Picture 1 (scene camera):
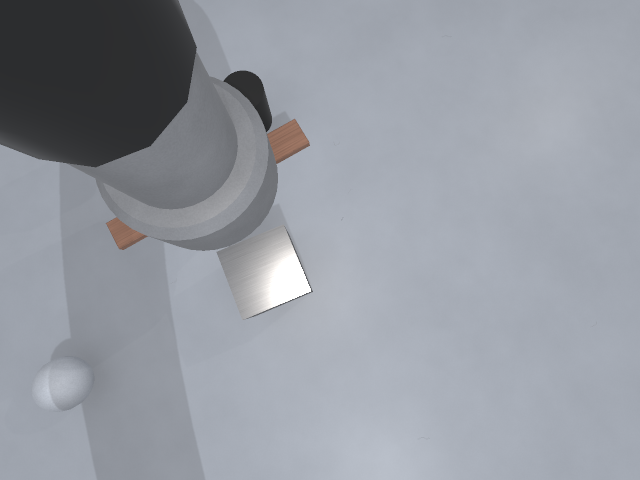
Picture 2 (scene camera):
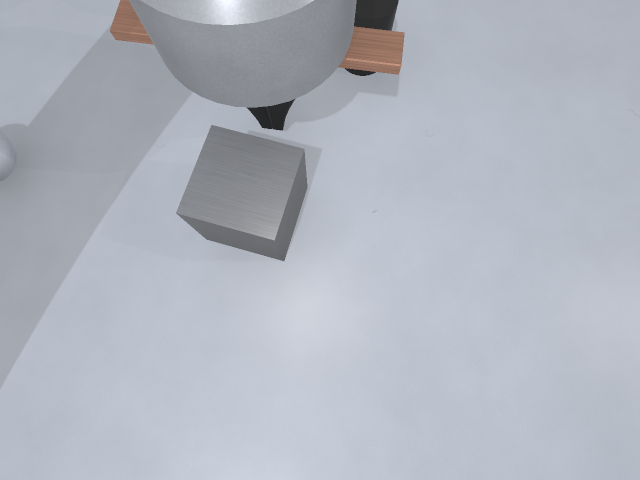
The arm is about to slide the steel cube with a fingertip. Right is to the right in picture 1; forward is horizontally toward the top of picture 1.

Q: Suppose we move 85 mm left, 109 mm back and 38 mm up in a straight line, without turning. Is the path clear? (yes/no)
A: yes
